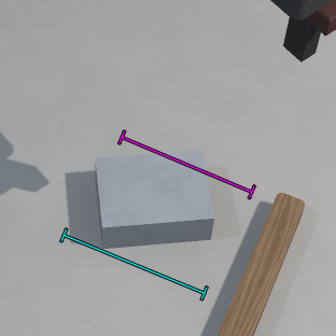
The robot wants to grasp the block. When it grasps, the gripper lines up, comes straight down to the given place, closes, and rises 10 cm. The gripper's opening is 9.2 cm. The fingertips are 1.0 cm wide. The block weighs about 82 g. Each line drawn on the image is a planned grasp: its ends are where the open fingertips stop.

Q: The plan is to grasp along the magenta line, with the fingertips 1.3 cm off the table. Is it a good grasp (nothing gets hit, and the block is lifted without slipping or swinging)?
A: No
